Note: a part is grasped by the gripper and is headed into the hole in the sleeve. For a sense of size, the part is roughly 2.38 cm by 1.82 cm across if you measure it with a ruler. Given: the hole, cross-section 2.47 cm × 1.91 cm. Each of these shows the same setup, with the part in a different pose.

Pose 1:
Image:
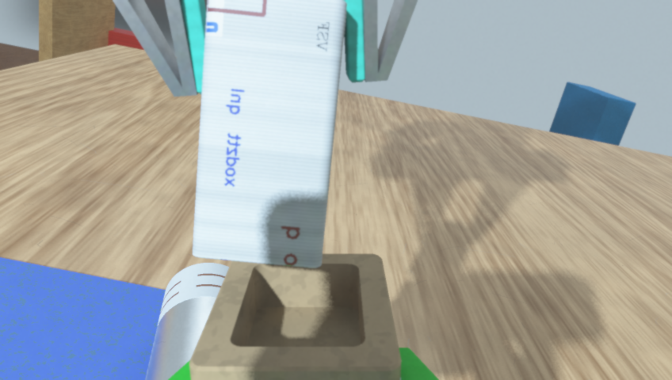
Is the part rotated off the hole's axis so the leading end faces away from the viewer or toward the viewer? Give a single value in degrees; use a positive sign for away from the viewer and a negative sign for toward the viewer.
-10

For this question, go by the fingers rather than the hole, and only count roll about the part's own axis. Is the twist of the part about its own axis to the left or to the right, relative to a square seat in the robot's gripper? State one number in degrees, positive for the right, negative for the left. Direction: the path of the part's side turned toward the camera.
-3
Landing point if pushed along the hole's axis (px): (268, 288)
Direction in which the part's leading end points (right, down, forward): [-0.10, 0.98, 0.15]

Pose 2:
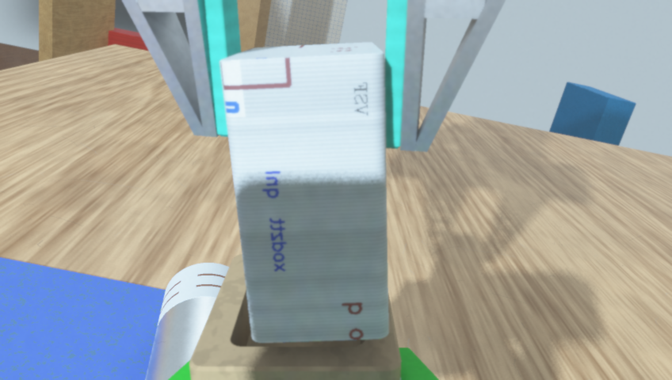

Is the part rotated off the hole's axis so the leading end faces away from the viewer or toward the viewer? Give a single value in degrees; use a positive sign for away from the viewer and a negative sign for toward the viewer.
0

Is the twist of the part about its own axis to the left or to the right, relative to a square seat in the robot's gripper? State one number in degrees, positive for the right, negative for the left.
11
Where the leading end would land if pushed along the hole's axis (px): (323, 311)
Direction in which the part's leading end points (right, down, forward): [0.05, 0.95, 0.32]

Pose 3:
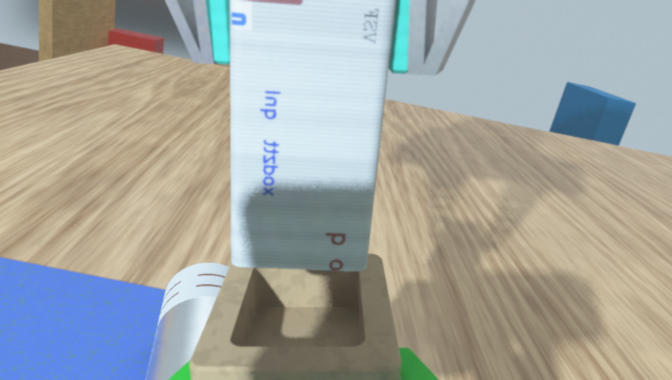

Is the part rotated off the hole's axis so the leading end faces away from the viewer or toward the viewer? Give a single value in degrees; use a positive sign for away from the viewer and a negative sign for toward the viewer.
3

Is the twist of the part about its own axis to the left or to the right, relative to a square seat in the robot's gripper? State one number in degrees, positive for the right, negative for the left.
24
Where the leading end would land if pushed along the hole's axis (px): (302, 298)
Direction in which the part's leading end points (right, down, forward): [-0.07, 0.92, 0.37]

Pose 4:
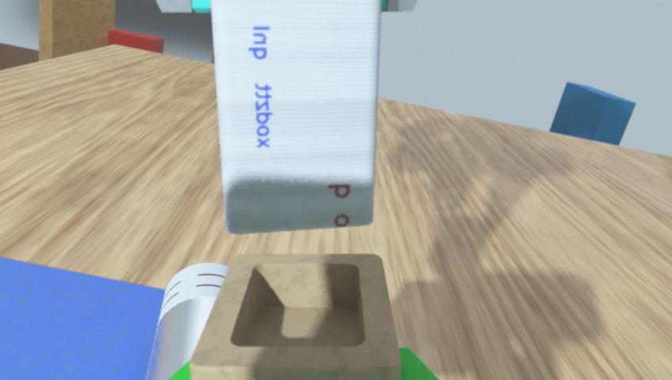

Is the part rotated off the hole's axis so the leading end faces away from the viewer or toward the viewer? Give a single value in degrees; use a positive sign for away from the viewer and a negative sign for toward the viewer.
0
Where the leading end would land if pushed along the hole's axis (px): (295, 311)
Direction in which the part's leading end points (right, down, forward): [-0.01, 0.95, 0.33]

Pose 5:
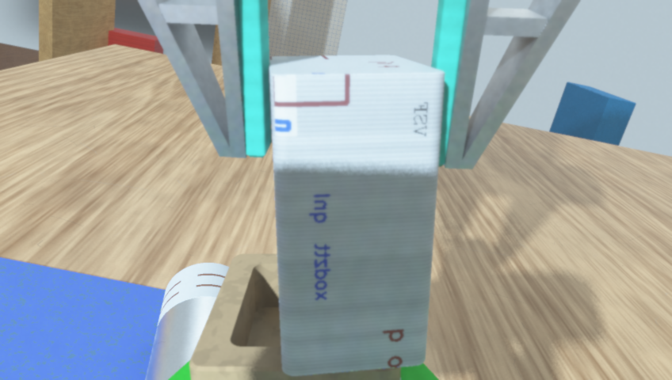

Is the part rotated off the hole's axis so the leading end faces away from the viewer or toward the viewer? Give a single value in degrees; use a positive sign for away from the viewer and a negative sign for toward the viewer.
0

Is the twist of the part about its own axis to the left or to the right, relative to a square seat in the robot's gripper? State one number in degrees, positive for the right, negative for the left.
11
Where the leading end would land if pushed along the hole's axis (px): (343, 327)
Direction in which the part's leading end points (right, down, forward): [0.00, 0.95, 0.33]

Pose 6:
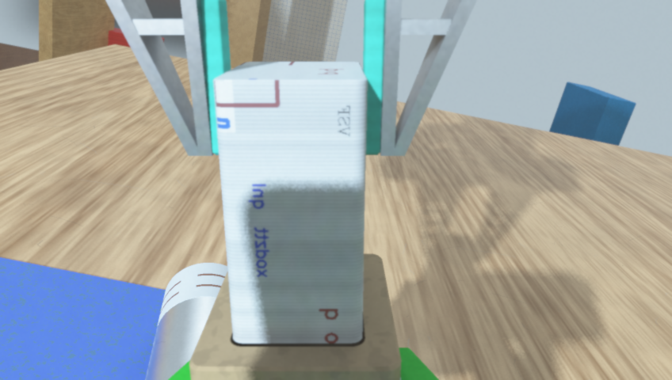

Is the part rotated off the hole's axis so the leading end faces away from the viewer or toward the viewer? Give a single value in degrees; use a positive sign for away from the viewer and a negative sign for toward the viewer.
0

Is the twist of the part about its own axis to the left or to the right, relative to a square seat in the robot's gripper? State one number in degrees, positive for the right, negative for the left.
0
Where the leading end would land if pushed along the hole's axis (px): (302, 299)
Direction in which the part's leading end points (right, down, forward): [0.00, 0.95, 0.33]

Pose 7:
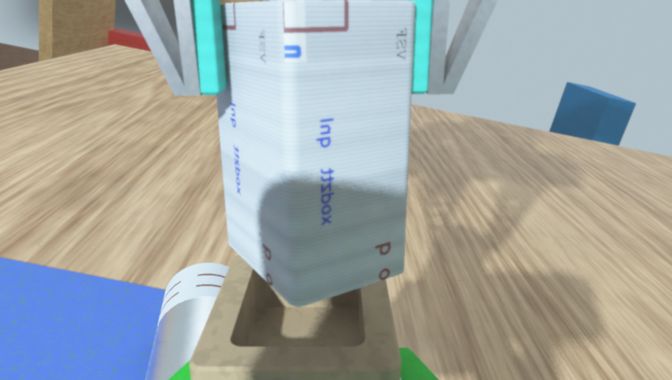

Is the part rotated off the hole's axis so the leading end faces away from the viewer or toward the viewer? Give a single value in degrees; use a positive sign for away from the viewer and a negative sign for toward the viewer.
0

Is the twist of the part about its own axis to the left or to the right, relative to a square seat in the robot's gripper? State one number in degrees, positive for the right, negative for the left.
32
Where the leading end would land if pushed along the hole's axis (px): (312, 306)
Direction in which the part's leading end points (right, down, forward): [0.01, 0.94, 0.33]

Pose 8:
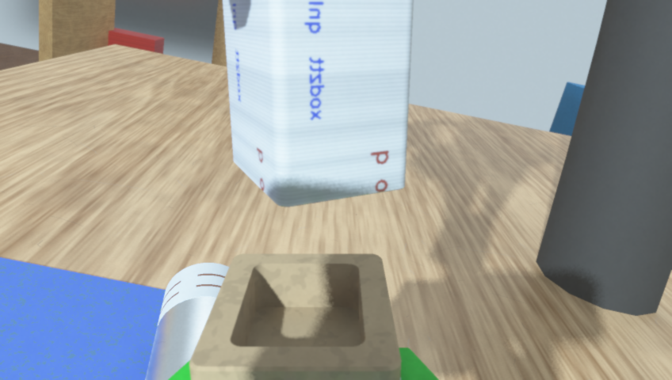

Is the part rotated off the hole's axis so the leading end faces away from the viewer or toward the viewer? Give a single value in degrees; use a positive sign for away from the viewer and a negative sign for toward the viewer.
0
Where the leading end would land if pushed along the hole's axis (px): (314, 299)
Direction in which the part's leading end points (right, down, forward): [0.00, 0.95, 0.33]
